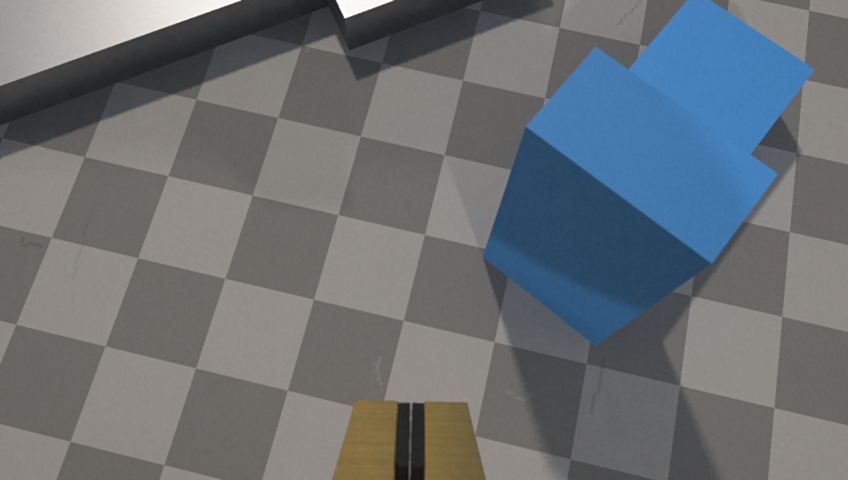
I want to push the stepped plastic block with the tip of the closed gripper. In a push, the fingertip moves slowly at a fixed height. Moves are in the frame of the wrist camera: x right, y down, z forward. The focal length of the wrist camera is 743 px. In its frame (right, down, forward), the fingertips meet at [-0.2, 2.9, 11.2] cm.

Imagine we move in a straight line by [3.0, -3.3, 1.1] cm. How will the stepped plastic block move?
It slides along with almost no turn.
